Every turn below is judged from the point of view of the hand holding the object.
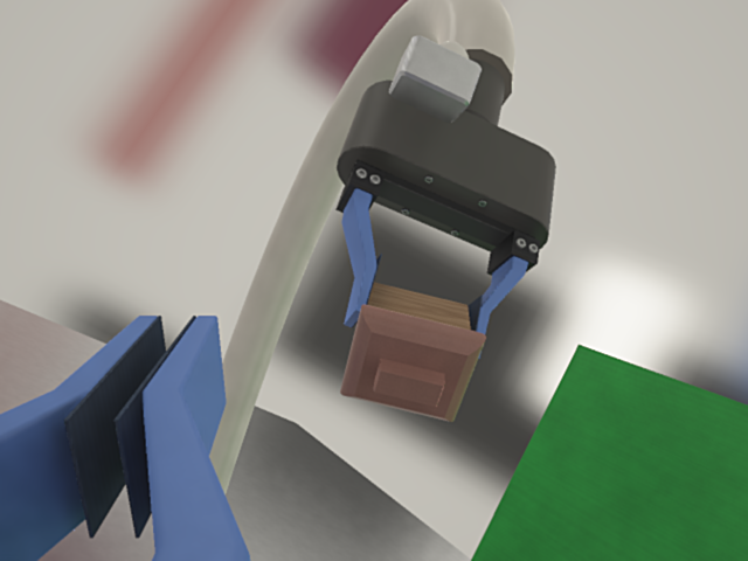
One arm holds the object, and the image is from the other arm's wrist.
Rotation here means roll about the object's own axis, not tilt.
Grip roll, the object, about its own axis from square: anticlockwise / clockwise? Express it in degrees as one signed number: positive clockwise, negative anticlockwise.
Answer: +11.2
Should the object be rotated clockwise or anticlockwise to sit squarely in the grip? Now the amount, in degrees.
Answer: Anticlockwise, 11.2 deg
